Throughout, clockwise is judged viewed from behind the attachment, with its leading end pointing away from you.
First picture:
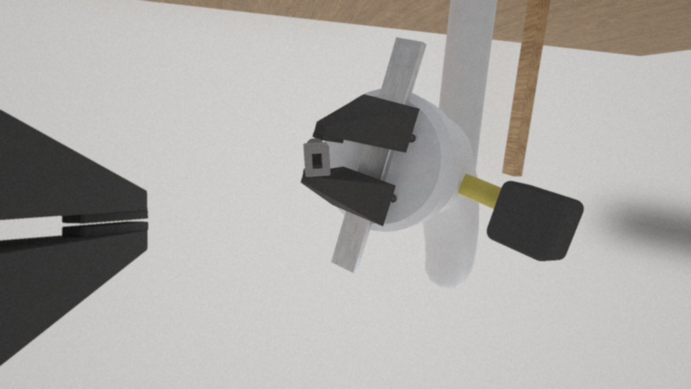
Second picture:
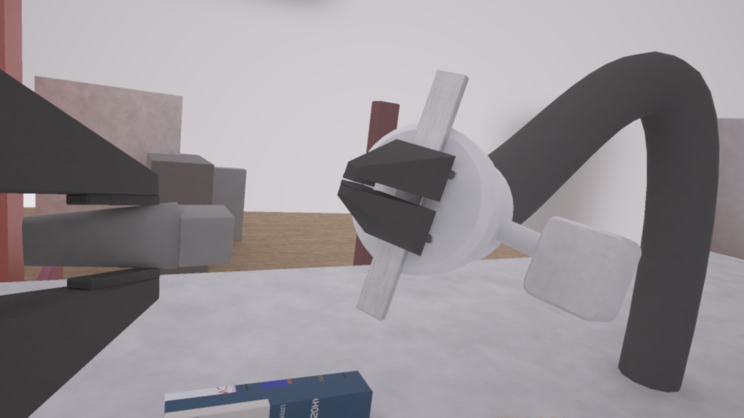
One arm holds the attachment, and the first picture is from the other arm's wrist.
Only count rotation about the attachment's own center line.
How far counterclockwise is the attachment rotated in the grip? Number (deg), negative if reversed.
-18.4

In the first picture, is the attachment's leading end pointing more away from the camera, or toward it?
Toward
